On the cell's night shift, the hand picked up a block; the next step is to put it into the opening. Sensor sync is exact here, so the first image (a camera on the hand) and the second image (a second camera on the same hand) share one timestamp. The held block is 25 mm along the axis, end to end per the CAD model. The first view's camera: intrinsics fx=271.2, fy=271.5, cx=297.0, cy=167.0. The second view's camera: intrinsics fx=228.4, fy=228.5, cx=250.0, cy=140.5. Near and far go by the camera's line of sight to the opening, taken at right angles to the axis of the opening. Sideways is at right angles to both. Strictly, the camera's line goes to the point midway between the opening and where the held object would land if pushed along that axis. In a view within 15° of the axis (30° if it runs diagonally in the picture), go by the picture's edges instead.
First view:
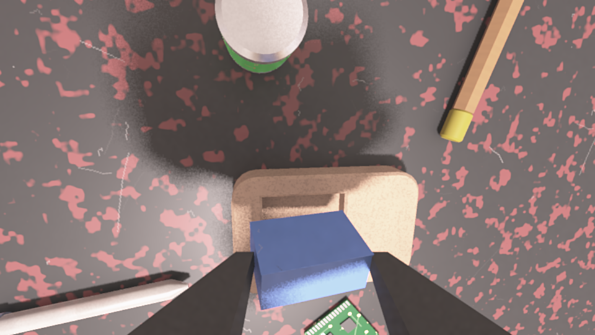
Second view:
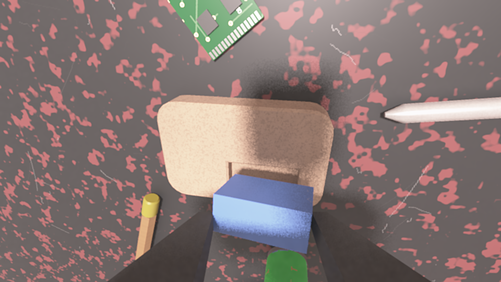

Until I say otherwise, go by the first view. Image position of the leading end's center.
(296, 231)

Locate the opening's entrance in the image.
(304, 213)

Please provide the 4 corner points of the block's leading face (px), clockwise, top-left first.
(249, 221), (342, 209), (337, 239), (250, 253)

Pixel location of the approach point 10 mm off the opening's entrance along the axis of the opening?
(309, 222)

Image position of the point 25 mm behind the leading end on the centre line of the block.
(318, 282)

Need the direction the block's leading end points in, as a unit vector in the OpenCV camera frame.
[-0.28, -0.46, 0.84]

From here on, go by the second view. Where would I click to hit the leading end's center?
(271, 195)

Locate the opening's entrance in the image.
(262, 180)

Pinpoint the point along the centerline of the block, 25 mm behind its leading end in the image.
(258, 222)

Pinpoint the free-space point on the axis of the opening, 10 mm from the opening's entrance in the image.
(259, 191)

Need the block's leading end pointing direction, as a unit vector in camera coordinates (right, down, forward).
[0.28, -0.18, 0.94]

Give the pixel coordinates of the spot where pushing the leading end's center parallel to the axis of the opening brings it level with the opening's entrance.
(273, 178)

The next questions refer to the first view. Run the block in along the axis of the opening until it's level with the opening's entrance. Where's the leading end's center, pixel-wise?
(291, 217)

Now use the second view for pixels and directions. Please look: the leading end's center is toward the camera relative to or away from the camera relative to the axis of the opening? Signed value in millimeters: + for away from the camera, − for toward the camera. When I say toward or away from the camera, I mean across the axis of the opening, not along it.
-2.0

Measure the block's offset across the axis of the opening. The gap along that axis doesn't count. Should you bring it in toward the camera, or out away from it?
Out away from it

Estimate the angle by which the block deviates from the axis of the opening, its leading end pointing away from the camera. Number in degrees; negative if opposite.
14

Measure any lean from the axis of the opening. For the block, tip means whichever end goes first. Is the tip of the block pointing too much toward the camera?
No

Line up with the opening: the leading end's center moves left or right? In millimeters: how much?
left, 5.8 mm

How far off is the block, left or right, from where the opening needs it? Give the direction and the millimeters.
5.8 mm right

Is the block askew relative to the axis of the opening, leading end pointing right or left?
right

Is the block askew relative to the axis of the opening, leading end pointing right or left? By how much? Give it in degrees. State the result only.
right, 8°
